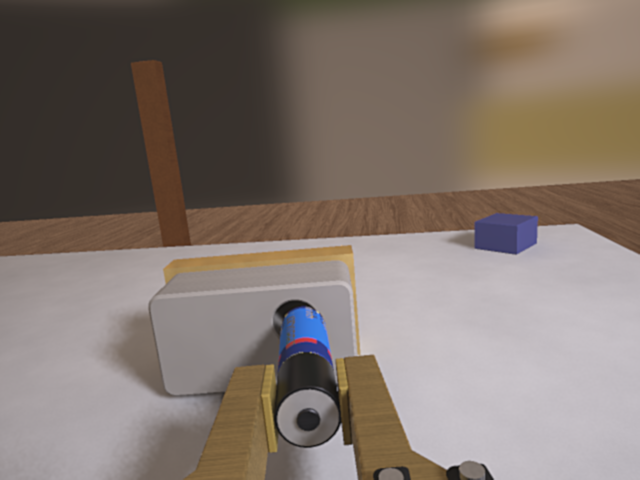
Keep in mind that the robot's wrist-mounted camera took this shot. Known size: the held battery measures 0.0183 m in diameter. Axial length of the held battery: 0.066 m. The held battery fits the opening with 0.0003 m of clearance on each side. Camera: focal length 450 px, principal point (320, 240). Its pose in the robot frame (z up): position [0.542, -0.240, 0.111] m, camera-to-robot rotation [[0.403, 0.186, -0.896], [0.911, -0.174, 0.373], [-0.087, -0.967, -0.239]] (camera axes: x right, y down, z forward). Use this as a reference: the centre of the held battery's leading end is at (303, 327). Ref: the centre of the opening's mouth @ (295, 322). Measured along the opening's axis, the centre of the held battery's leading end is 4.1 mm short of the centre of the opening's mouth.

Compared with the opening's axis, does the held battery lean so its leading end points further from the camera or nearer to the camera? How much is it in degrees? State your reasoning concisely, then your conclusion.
If it were straight, the held battery would be seen about 25° from end-on
It's seen about 22° from end-on
Its back end leans 25 - 22 = 3° nearer to the camera, so its leading end points further from the camera
Final answer: Further, 3°
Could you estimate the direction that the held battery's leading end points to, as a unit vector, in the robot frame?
[-0.94, 0.35, -0.05]
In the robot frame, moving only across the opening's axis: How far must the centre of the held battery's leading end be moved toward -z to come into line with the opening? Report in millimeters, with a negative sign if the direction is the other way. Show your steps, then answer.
Move to the right ≈ -3.6 mm, along [0.40, 0.89, -0.21]
Move further from the camera ≈ 0.0 mm, along [-0.09, -0.19, -0.98]
z: -3.6 × -0.21 + 0.0 × -0.98 = 0.8 mm
Final answer: -0.8
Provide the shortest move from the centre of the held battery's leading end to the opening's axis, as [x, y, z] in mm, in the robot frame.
[-1.5, -3.2, 0.7]
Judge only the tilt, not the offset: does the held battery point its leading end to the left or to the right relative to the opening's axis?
Left
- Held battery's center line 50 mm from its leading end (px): (306, 389)
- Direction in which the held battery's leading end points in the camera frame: [-0.06, -0.18, 0.98]
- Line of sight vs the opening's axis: 25°
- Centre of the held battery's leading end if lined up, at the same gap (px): (294, 326)
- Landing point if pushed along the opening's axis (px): (303, 323)
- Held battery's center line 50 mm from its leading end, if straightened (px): (296, 398)
